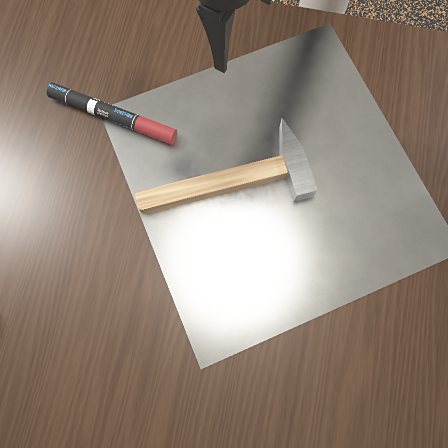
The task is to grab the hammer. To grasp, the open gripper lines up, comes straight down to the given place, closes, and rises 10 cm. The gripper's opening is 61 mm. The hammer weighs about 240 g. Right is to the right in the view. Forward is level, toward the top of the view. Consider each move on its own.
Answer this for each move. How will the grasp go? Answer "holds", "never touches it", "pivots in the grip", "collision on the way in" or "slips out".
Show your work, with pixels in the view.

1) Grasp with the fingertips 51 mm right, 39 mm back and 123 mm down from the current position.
Open fingertips: (277, 183) and (307, 132)
Their height above the table: 24 mm
Way in: clear.
Between the pads: nothing. They close 3 mm short of it.
Answer: never touches it

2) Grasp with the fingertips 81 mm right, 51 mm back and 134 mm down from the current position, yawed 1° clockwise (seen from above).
Open fingertips: (306, 199) and (335, 149)
Their height above the table: 13 mm
Way in: clear.
The fingers overlap it by 8 mm from their tips.
They meet a corner or a slope.
That's too steep for friction to hold.
Answer: slips out
